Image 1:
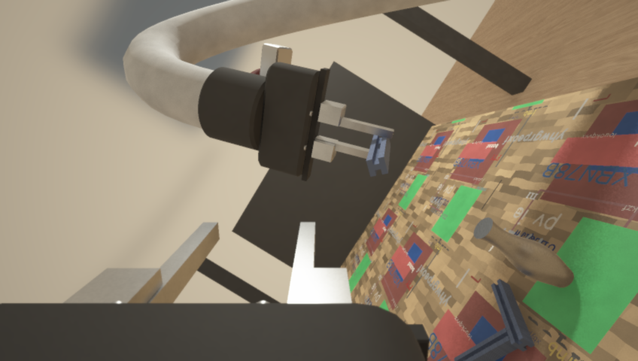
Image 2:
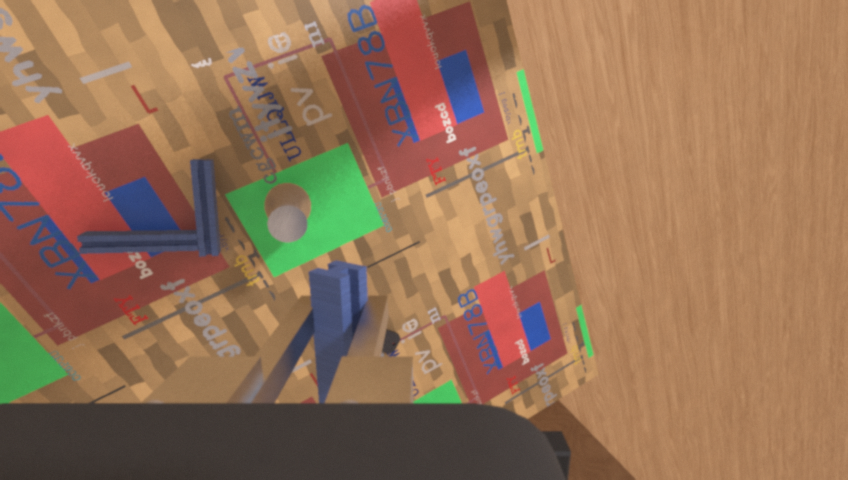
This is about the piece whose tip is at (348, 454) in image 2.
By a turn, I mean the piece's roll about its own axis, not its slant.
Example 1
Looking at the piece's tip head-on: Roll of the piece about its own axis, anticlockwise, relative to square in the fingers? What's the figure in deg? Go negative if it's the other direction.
+29
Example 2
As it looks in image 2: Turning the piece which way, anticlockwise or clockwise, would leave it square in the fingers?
anticlockwise
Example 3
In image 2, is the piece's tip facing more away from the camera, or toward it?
away
